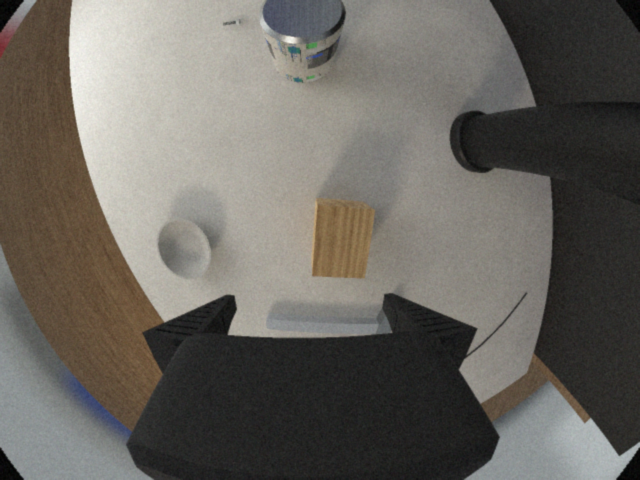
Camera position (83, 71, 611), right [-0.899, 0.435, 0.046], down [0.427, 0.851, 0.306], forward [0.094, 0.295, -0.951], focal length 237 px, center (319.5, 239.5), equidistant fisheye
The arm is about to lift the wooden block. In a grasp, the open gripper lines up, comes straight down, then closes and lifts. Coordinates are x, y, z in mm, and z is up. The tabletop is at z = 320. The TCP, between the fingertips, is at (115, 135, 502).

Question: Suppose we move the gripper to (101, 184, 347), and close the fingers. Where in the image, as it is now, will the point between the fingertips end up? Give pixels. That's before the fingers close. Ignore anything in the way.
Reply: (337, 259)

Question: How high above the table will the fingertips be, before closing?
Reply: 27 mm

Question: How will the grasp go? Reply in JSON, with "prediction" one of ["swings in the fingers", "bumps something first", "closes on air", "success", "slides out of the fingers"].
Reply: {"prediction": "success"}

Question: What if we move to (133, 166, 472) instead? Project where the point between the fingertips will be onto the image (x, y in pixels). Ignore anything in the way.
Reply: (306, 321)

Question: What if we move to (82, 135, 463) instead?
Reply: (352, 253)

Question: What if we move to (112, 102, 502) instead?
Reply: (284, 250)

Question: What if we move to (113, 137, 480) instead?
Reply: (313, 286)

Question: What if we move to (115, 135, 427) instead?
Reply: (309, 254)

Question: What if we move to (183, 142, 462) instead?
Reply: (236, 312)

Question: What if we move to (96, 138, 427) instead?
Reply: (330, 247)
